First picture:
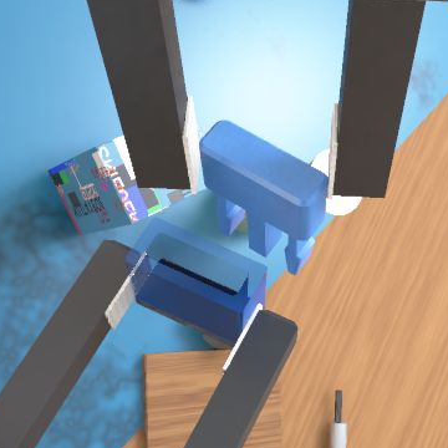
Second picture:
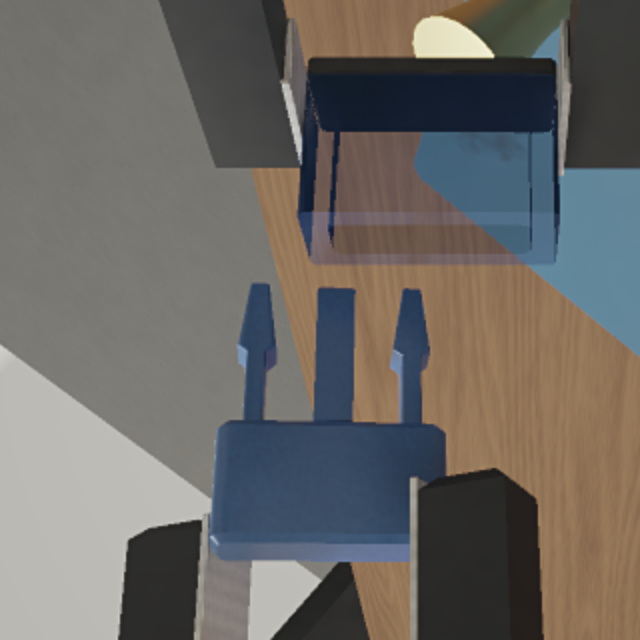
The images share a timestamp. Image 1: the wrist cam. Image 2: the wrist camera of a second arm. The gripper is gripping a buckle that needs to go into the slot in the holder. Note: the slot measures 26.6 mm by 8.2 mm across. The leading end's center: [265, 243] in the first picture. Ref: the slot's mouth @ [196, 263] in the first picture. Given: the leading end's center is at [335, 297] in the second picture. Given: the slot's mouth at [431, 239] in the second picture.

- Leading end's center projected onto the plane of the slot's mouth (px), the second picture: [337, 278]

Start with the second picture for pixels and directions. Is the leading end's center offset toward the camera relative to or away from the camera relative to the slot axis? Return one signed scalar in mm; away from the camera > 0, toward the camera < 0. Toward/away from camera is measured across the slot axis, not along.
13

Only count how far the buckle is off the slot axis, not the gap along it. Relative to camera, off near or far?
Far

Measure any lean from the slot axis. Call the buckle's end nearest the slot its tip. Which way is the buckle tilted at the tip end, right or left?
Left

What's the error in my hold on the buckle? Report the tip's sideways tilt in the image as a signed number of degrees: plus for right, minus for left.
-2°
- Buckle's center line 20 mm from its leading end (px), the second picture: [332, 432]

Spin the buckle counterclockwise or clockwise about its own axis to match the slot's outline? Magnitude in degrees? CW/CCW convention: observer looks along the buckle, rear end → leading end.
8° counterclockwise

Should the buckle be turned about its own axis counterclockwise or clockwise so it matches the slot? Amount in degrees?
8° counterclockwise

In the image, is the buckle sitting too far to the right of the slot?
No

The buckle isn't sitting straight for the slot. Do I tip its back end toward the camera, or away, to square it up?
Away
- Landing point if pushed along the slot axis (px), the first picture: [265, 249]
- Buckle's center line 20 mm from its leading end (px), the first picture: [264, 200]
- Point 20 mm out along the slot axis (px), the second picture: [428, 381]

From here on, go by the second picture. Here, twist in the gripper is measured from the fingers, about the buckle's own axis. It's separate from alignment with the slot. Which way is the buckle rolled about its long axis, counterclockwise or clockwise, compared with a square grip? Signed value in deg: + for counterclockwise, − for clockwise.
-31
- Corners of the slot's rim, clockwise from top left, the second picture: [326, 225], [532, 225], [530, 253], [333, 253]
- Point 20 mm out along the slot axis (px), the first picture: [192, 221]

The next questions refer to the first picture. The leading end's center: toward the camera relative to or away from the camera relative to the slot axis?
Away

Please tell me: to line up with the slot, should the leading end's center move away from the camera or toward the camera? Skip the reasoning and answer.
Toward
